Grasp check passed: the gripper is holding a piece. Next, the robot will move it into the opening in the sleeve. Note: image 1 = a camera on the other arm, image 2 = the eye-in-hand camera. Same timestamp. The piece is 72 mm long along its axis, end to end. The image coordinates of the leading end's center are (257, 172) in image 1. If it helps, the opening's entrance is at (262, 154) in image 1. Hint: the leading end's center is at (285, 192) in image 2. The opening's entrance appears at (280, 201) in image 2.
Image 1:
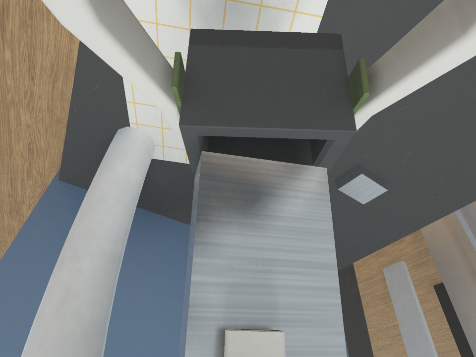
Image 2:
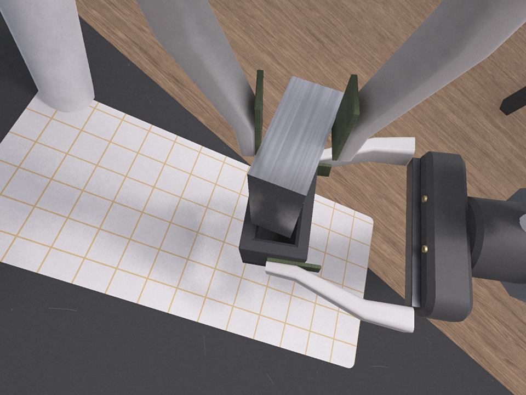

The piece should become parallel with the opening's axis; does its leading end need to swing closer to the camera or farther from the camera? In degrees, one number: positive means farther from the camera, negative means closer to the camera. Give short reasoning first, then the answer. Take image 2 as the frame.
Leading end at (285, 192)
50 mm back along its center line: (293, 155)
If it were straight, that would be at (293, 155)
The difference has a component of 0.0 px closer to the camera
At about 1.81 px/mm, that's 0.0 / 1.81 = 0.0 mm
Its back end leans asin(0.0 / 50) = 0° that way
Final answer: 0
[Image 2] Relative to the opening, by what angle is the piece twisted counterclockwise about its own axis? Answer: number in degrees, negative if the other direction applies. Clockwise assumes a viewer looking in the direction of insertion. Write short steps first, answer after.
Across its leading end, its midline runs from (267, 185) to (304, 199)
Matched to the opening, that would run from (266, 189) to (305, 195)
So it's rolled about 12° clockwise
Final answer: -12
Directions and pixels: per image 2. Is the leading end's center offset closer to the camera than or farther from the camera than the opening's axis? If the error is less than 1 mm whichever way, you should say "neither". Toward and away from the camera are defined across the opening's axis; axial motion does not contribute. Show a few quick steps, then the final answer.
Image 2: leading end at (285, 192), opening at (280, 201)
Image 1: leading end at (257, 172), opening at (262, 154)
Let g be the gap along the axis, d the offset away from image 2's camera, and s the offset to the right in image 2
s ≈ 2.1 mm
In image 2 it looks 5.9 mm out along the axis: 0.35 g + 0.94 d - 0.01 s = 5.9
In image 1 it looks 7.8 mm out along the axis: 0.88 g - 0.07 d - 0.47 s = 7.8
Solving: g = 10.2 mm, d = 2.5 mm
Final answer: Farther
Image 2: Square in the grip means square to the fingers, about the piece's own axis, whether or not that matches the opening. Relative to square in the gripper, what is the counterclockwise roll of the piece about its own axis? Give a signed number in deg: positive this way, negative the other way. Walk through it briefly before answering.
Across its leading end, its midline runs from (267, 185) to (304, 199)
Square in the fingers, that would run from (265, 191) to (305, 193)
So it's rolled about 19° clockwise
Final answer: -19
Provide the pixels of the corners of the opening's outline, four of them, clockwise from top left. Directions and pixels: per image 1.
(202, 138), (328, 142), (313, 168), (206, 165)
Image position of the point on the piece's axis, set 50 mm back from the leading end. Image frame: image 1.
(258, 291)
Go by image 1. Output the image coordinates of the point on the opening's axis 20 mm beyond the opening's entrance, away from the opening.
(263, 194)
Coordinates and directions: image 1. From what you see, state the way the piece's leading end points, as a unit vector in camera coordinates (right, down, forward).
[0.02, -0.92, 0.40]
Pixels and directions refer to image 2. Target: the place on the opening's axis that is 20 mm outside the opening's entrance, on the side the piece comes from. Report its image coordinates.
(282, 189)
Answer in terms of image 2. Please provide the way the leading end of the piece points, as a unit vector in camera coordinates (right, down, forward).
[-0.01, 0.35, 0.94]
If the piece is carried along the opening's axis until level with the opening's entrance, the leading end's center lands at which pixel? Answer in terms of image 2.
(284, 198)
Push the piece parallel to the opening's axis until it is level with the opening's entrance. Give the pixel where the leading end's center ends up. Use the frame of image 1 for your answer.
(257, 152)
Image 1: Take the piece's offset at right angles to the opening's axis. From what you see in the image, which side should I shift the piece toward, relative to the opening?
The right
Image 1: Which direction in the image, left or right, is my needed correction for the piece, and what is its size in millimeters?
Right, 2.3 mm
